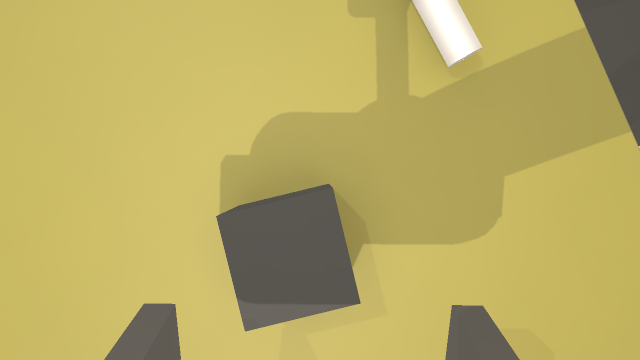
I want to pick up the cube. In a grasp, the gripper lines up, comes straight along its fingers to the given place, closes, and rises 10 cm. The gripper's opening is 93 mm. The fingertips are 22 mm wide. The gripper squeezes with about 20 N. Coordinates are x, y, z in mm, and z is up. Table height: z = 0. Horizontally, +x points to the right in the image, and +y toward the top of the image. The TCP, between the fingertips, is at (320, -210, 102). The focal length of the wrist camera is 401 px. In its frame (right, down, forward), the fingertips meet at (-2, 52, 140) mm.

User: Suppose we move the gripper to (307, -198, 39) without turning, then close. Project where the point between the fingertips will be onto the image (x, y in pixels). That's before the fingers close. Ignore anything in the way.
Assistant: (289, 255)

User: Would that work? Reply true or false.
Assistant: true

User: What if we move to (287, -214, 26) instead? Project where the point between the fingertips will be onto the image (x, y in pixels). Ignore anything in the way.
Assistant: (252, 280)

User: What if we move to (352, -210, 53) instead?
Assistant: (382, 287)

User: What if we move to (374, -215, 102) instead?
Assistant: (466, 342)

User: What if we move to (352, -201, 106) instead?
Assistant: (408, 303)
